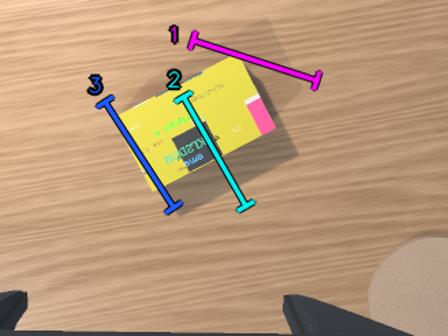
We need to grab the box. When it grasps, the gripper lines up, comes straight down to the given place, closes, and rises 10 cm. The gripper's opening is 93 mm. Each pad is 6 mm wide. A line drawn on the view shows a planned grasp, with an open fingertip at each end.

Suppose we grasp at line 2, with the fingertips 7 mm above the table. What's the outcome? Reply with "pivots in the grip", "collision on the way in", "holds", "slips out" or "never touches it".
collision on the way in
